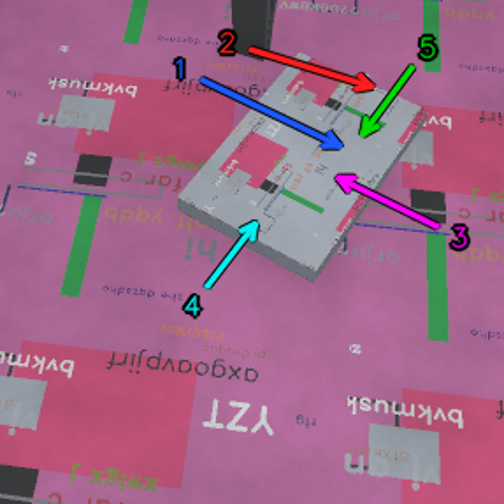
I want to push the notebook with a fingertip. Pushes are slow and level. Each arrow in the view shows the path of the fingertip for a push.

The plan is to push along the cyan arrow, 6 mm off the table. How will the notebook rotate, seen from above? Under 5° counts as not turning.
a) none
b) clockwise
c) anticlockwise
a
